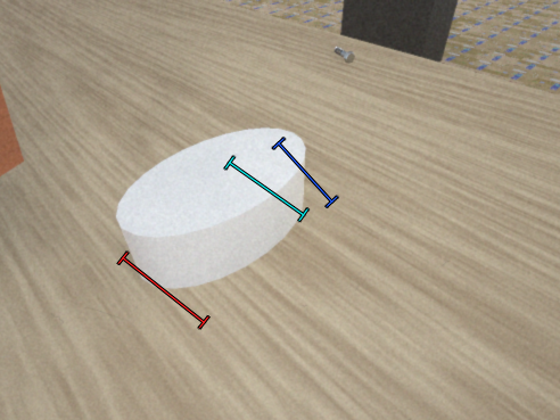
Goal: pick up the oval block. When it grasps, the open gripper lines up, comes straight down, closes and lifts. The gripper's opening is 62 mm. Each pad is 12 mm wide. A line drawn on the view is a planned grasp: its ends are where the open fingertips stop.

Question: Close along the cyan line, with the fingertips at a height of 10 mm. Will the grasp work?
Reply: Yes
